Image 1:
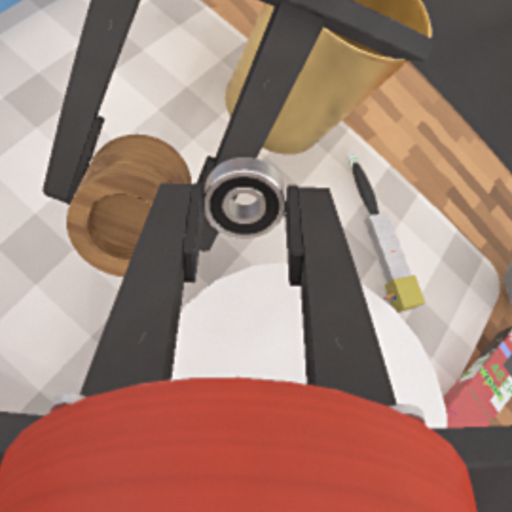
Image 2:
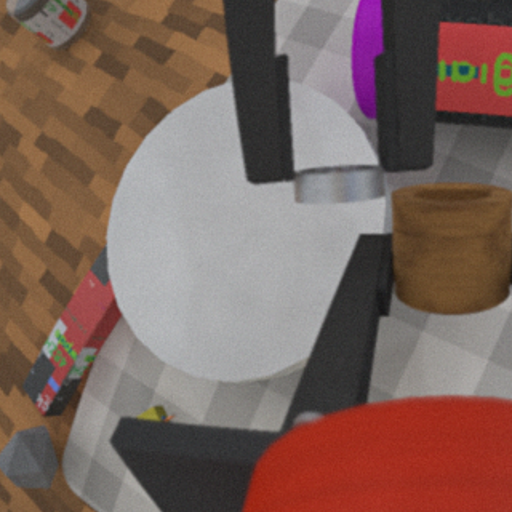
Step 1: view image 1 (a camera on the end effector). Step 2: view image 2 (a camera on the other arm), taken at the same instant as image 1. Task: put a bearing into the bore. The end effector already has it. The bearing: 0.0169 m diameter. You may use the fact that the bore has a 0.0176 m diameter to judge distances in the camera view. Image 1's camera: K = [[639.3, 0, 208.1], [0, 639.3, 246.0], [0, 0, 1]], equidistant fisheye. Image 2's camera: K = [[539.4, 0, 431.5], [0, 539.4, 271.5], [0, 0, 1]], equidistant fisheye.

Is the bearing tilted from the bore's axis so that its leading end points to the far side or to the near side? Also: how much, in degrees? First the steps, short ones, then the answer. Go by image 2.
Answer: Leading end at (339, 197)
10 mm back along its center line: (336, 143)
If it were straight, that would be at (336, 144)
The difference has a component of 0.6 px to the far side
At about 0.8 px/mm, that's 0.6 / 0.8 = 0.7 mm
Its tail end leans asin(0.7 / 10) = 4° that way, so its leading end points to the near side
So: 4° to the near side

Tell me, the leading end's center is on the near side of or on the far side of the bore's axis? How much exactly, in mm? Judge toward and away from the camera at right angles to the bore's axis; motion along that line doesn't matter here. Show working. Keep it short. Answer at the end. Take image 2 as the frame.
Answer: Image 2: leading end at (339, 197), bore at (452, 192)
Image 1: leading end at (244, 192), bore at (123, 229)
Let g be the gap along the axis, d the offset away from image 2's camera, and s the offset to the right in image 2
s ≈ -22.9 mm
In image 2 it looks -0.6 mm out along the axis: 0.98 g + 0.19 d + 0.02 s = -0.6
In image 1 it looks -15.3 mm out along the axis: 0.56 g + 0.83 d + 0.05 s = -15.3
Solving: g = 3.6 mm, d = -19.5 mm
So: 19.5 mm to the near side
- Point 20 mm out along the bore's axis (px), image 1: (107, 282)
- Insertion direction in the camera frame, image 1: [0.06, -0.55, 0.83]
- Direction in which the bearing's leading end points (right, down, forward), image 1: [0.07, -0.61, 0.79]
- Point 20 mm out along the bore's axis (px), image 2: (451, 102)
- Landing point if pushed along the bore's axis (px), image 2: (340, 215)
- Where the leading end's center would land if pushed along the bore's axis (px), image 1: (245, 184)

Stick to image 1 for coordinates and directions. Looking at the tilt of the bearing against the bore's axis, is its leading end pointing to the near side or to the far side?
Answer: Near side
